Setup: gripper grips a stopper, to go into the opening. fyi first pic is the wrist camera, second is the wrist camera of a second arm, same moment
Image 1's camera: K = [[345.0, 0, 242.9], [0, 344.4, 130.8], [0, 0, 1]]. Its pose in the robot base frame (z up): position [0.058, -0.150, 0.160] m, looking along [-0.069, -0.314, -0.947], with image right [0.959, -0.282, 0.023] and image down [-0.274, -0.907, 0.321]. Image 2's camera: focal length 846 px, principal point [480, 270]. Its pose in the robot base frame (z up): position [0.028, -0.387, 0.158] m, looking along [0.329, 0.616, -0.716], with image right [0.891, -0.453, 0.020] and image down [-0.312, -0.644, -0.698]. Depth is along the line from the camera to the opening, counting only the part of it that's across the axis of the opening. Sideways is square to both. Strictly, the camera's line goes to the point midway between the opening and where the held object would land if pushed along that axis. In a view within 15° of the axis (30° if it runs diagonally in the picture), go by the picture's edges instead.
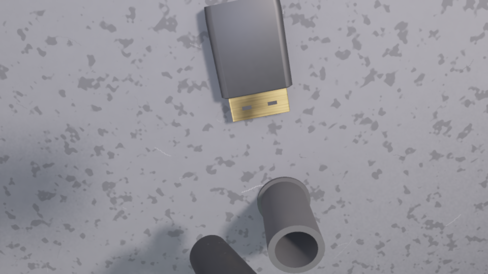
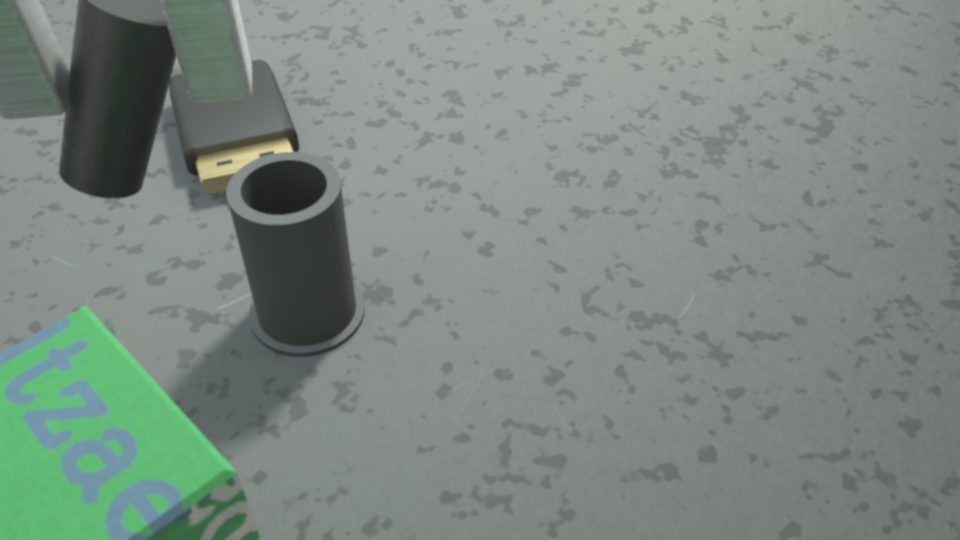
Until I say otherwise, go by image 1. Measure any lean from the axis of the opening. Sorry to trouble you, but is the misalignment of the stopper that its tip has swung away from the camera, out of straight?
Yes

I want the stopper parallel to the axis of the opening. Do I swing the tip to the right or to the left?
Right

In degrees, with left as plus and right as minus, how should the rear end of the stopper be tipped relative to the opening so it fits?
+24°

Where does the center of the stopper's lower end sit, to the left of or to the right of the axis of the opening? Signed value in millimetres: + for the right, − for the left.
-36

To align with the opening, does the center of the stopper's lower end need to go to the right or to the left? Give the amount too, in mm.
36 mm right

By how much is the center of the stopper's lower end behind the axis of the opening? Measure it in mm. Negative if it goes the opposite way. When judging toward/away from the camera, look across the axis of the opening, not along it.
-6

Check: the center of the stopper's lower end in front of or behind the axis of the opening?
In front
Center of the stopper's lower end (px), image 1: [208, 253]
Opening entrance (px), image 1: [296, 250]
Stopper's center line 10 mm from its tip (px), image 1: [217, 266]
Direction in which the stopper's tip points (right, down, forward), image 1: [-0.41, -0.14, 0.90]
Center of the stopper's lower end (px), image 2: [101, 176]
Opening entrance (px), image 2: [284, 186]
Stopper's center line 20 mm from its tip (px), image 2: [117, 89]
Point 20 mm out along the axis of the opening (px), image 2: [269, 108]
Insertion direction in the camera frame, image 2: [-0.02, 0.70, 0.72]
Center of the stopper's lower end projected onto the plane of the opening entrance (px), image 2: [109, 195]
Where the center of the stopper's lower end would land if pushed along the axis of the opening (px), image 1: [209, 245]
